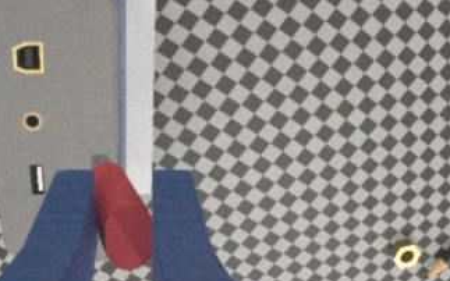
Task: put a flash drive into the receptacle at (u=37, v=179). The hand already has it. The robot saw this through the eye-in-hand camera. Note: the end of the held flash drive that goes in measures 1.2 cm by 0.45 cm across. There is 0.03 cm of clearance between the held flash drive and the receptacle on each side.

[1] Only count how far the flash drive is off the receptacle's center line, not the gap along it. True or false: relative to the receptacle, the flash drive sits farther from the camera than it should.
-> False

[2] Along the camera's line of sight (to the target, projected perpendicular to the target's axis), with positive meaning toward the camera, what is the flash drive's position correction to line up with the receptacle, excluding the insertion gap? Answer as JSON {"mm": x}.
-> {"mm": -33}

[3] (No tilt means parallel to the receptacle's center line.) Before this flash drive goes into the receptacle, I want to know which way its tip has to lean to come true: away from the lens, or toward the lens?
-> Toward the lens

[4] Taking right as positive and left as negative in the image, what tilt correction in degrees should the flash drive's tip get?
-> 9°

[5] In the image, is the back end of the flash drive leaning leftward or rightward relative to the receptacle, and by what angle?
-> Rightward, 9°

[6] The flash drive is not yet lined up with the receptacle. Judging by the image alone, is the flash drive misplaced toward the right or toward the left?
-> Toward the right

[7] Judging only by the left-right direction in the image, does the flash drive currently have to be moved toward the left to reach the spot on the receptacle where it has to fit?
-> Yes

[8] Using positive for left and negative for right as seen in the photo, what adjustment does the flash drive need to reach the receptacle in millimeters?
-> +19 mm
